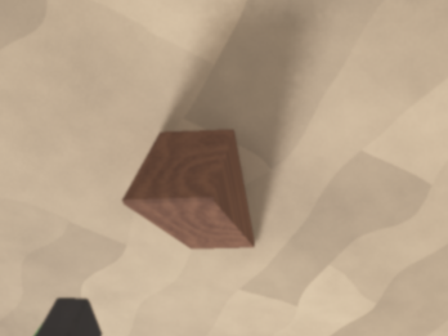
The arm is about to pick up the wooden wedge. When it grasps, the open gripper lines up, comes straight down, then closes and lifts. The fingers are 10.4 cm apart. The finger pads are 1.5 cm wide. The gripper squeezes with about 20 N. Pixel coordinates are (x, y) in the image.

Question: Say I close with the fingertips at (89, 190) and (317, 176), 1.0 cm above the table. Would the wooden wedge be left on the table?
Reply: No
